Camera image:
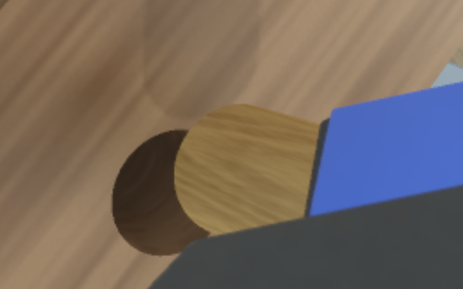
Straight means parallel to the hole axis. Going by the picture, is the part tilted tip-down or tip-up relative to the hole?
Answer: tip-down
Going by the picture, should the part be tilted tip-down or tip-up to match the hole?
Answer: tip-up
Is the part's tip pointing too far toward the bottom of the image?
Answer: Yes
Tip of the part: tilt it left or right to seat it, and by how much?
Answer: Left by 3°
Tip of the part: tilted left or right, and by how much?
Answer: Right by 3°
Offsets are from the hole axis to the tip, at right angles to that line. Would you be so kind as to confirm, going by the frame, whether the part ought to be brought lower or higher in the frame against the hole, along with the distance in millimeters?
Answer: Lower, 6.7 mm
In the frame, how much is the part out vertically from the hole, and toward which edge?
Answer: 6.7 mm, toward the top edge
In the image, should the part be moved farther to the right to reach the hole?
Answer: No
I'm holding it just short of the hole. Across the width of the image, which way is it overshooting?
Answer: To the right.
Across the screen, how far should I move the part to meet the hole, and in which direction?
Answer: 3.4 mm to the left
